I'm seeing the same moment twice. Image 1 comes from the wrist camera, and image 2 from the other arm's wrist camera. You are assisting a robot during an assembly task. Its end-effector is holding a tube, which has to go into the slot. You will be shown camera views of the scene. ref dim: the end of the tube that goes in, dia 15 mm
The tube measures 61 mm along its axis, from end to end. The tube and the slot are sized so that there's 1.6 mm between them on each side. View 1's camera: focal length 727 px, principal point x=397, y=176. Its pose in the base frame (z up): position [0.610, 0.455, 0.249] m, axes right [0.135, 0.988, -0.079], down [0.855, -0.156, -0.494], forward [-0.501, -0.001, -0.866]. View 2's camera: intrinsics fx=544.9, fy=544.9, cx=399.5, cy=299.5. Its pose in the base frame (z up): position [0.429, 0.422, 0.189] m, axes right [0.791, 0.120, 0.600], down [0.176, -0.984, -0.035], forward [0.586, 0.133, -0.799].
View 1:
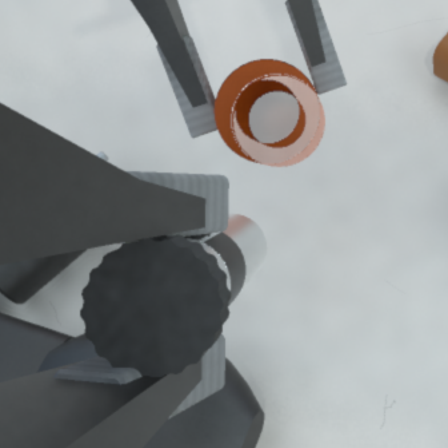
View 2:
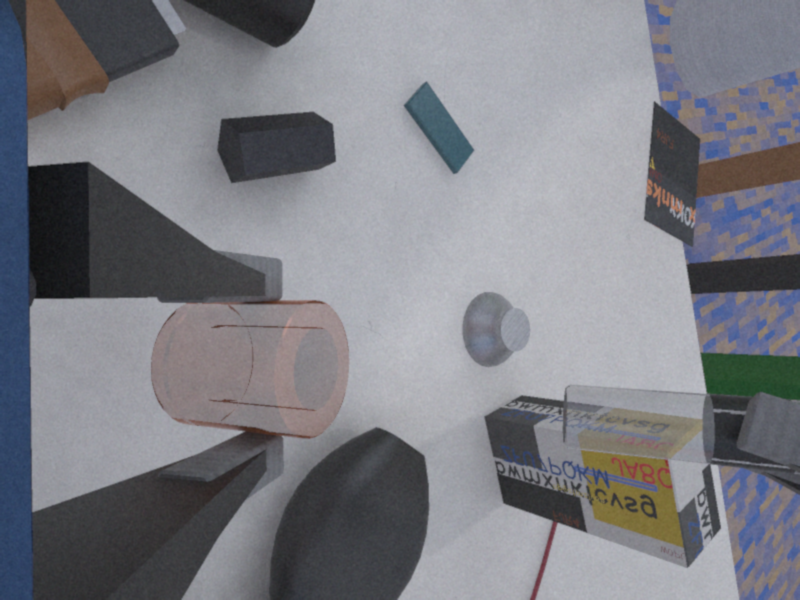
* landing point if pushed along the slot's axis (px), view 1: x=262, y=233
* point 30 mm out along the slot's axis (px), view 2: x=448, y=376
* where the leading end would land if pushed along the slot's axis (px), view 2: x=380, y=400
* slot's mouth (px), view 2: x=317, y=368
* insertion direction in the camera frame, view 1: [-0.05, 0.01, 1.00]
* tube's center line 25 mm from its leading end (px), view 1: x=208, y=266
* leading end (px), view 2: x=564, y=415
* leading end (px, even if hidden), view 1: x=232, y=247
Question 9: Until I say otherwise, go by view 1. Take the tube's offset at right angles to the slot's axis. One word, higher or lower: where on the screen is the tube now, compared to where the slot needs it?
lower
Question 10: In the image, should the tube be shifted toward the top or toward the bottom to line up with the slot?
Toward the top
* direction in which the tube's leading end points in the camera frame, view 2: [-0.94, -0.02, 0.35]
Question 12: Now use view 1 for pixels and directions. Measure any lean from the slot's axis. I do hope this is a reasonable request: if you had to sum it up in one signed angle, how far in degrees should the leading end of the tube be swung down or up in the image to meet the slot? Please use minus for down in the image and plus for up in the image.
-2.7°
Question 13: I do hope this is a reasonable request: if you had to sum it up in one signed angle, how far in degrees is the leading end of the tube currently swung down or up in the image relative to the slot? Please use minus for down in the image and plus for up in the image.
+2.7°
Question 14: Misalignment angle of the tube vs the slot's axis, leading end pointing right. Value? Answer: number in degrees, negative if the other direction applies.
0.2
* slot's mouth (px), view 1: x=267, y=111
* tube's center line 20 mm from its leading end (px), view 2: x=657, y=424
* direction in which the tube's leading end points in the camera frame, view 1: [-0.05, -0.03, 1.00]
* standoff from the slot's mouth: 48.4 mm
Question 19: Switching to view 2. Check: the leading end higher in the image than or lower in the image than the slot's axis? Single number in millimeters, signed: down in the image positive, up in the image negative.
6.5
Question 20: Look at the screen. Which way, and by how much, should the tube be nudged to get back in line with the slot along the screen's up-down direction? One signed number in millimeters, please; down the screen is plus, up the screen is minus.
-6.5 mm
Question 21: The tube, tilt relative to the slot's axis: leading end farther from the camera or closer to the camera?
closer
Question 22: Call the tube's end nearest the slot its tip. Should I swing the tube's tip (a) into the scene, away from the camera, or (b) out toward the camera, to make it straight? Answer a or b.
a
